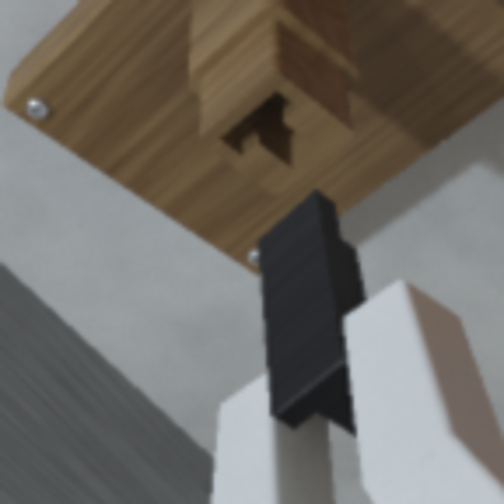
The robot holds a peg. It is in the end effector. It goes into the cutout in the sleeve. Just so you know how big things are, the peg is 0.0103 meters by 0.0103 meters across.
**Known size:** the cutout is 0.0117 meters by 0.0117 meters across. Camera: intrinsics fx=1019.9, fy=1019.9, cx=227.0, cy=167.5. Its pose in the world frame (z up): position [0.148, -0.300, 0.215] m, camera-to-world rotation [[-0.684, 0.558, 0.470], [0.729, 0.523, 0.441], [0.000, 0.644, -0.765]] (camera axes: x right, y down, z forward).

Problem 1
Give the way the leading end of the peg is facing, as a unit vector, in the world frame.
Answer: [0.10, 0.07, -0.99]
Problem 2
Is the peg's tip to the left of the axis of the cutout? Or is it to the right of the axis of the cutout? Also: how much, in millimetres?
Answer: Right, 4.2 mm
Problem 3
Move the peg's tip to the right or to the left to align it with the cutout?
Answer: Left
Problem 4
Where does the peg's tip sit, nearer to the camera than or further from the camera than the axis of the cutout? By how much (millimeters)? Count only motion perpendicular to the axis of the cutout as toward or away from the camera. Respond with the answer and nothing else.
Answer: Nearer, 2.8 mm
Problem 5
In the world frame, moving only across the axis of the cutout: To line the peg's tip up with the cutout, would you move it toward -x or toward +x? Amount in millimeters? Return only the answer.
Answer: +x, 5.0 mm
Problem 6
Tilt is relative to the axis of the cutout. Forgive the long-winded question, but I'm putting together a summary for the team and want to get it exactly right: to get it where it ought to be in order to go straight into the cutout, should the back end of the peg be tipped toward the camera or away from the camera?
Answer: Away
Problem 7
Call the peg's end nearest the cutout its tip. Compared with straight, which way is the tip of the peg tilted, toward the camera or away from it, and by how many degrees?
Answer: Away from the camera, 7°
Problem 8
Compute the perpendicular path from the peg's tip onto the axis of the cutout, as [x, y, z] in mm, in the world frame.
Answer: [5.0, -0.6, 0.0]
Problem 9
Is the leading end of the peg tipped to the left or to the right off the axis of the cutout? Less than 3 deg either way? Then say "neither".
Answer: neither
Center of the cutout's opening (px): (276, 137)
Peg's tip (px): (316, 235)
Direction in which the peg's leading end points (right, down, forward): [-0.02, -0.55, 0.83]
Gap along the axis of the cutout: 23.5 mm
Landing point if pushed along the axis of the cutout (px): (305, 119)
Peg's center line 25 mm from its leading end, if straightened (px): (332, 402)
